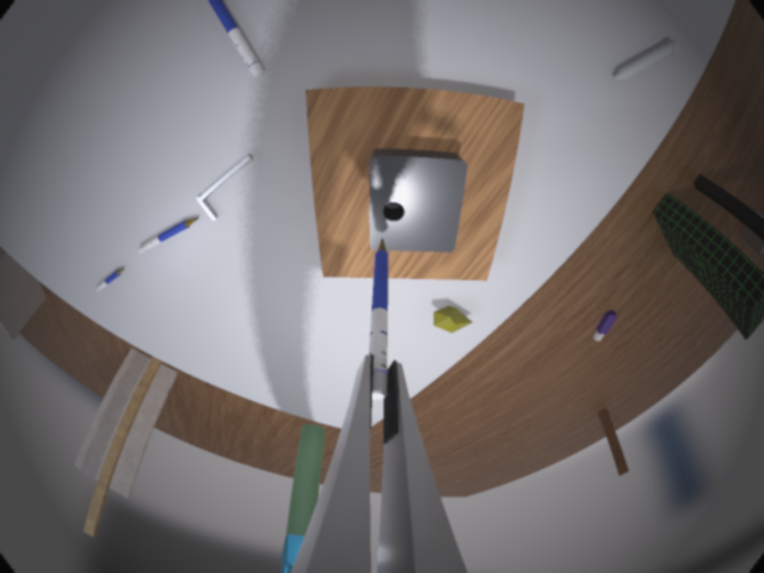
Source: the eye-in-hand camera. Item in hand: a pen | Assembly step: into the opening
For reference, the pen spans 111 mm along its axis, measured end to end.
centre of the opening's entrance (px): (393, 211)
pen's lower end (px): (382, 238)
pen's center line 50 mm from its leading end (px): (380, 292)
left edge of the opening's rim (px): (382, 211)
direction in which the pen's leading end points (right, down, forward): [0.02, -0.72, 0.70]
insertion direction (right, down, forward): [0.01, -0.63, 0.78]
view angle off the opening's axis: 24°
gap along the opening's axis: 0.0054 m
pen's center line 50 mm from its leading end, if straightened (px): (381, 284)
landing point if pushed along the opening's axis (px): (382, 234)
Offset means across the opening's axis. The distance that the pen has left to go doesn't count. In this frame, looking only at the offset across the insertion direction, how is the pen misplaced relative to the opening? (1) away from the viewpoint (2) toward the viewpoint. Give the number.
1
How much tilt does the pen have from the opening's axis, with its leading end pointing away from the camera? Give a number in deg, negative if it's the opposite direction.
-7
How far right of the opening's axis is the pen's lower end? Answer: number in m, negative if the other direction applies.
-0.0079
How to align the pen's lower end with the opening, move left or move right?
right
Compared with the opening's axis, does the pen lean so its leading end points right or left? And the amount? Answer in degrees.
right, 1°
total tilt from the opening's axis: 7°
